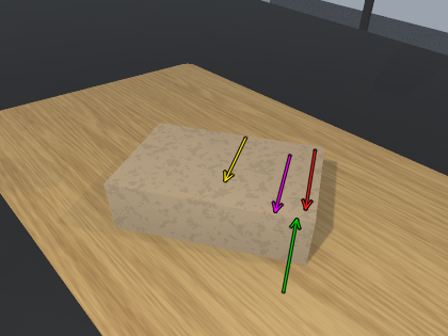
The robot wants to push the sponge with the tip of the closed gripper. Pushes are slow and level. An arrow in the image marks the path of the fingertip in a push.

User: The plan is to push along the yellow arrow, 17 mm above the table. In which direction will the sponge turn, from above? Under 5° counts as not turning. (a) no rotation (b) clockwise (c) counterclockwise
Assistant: a

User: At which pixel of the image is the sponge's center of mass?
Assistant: [224, 185]

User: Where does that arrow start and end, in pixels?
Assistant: From [245, 137] to [225, 180]
